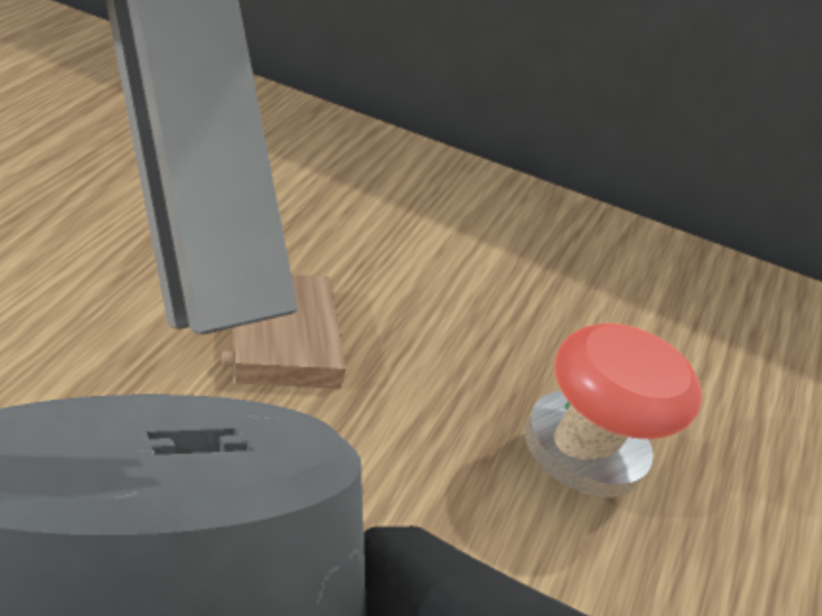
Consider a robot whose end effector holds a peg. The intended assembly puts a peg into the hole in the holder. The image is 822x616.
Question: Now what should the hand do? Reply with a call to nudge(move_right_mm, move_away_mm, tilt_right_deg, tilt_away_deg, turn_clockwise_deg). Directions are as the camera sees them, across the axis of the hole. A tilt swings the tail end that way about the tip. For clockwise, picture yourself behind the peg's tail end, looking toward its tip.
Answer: nudge(-3.1, 13.4, 9, 1, 10)
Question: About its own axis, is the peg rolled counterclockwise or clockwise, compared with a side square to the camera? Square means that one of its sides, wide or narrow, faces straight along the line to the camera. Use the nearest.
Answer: counterclockwise
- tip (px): [230, 321]
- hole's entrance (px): [197, 439]
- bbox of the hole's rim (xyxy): [147, 427, 251, 454]
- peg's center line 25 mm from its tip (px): [170, 7]
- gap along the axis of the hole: 12 mm
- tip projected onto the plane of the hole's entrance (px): [234, 482]
